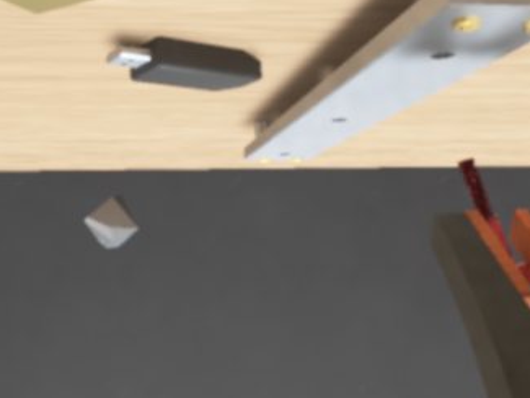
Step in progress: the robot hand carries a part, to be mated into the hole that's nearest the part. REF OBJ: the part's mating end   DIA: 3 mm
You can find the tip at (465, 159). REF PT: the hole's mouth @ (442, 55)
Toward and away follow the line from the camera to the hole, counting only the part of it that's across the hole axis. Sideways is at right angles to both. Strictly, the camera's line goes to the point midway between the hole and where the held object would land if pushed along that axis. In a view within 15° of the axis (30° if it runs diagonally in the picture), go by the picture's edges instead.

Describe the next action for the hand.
Swing the part's back end 11 degrees left, pivoting on its tip. Move the part 0.7 mm left. Then push it straight in.

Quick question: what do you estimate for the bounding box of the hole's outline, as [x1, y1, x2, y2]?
[430, 52, 455, 59]

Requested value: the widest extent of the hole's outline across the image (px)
25

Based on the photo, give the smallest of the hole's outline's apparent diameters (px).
6

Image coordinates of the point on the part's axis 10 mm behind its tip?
(489, 222)

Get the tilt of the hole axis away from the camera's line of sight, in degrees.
75

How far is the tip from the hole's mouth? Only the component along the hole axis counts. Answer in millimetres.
17.9 mm

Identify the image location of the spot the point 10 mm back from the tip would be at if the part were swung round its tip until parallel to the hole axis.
(476, 224)
